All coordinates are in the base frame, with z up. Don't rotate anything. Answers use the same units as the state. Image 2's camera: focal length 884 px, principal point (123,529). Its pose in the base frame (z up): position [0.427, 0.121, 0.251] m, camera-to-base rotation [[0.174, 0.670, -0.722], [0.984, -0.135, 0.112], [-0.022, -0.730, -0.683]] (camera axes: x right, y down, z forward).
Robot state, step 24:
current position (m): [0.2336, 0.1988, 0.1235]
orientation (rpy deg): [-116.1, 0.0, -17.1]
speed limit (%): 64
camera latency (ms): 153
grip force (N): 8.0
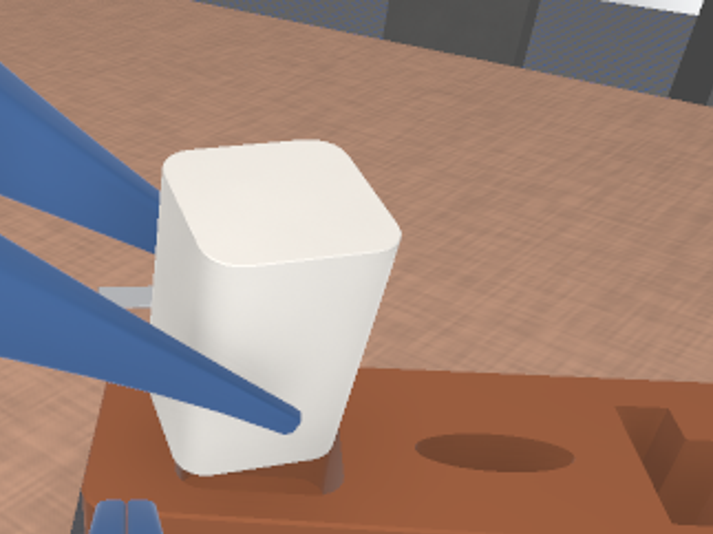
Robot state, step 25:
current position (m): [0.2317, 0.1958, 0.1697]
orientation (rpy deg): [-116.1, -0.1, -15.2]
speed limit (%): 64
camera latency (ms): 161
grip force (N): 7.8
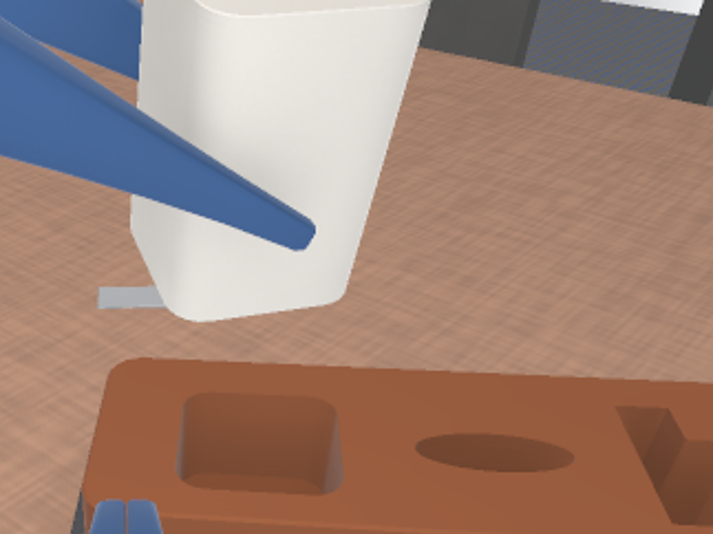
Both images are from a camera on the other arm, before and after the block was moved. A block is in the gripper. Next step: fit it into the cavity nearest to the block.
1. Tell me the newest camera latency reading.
161 ms
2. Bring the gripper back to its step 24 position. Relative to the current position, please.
[0.0019, 0.0030, -0.0462]
